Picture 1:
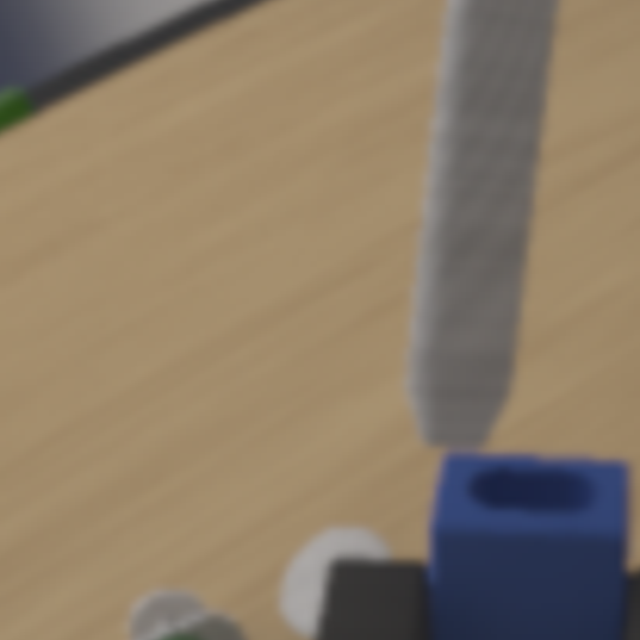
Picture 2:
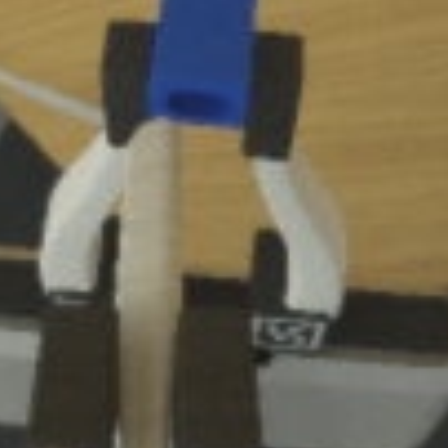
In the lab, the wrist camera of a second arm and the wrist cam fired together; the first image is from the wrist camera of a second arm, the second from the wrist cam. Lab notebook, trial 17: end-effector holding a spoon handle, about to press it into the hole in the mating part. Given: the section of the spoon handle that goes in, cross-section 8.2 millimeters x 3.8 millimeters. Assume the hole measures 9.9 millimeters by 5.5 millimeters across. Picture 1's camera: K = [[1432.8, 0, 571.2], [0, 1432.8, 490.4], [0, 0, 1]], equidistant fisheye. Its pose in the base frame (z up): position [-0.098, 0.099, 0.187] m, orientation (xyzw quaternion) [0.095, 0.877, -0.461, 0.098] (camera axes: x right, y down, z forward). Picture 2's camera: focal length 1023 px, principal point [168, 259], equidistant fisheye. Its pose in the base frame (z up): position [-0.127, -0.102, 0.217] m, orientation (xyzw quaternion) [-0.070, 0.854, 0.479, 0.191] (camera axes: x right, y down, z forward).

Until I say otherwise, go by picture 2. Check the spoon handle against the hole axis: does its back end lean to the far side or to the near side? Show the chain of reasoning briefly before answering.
If it were straight, the spoon handle would be seen about 52° from end-on
It's seen about 31° from end-on
Its back end leans 52 - 31 = 21° to the near side, so its leading end points to the far side
Answer: near side
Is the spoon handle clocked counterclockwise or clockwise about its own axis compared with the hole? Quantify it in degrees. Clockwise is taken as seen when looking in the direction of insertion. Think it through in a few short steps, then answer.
Across its leading end, its midline runs from [140, 133] to [170, 120]
Matched to the hole, that would run from [138, 126] to [172, 128]
So it's rolled about 31° counterclockwise
Answer: counterclockwise, 31°
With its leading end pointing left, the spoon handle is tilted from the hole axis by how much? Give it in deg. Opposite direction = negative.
3
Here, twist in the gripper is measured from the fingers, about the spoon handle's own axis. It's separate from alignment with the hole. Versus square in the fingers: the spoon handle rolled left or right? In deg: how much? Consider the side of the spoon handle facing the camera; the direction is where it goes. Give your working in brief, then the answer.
Across its leading end, its midline runs from [140, 133] to [170, 120]
Square in the fingers, that would run from [138, 126] to [172, 127]
So it's rolled about 29° left
Answer: left, 29°
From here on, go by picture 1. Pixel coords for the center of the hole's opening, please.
[533, 489]
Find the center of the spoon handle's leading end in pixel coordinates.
[453, 443]
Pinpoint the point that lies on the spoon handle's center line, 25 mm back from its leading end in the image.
[492, 93]
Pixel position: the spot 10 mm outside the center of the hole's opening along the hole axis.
[537, 372]
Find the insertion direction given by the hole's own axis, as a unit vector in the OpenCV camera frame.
[-0.04, 0.82, 0.57]
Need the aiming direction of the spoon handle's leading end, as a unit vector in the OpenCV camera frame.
[-0.12, 0.96, 0.24]
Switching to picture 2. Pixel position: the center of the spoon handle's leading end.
[155, 127]
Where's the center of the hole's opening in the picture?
[198, 105]
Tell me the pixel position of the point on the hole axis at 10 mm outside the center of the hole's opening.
[192, 160]
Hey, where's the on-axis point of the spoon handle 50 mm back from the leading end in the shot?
[146, 379]
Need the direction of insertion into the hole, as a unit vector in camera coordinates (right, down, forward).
[0.10, -0.86, 0.51]
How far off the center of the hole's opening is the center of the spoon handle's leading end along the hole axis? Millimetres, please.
4.2 mm
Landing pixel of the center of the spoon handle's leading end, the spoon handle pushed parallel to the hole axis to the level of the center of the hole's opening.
[158, 104]
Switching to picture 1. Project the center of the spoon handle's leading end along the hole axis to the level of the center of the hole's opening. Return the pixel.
[453, 491]
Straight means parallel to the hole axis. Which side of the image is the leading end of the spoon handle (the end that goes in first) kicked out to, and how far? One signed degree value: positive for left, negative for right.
5°
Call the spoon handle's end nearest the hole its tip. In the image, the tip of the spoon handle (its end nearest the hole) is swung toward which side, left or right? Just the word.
left
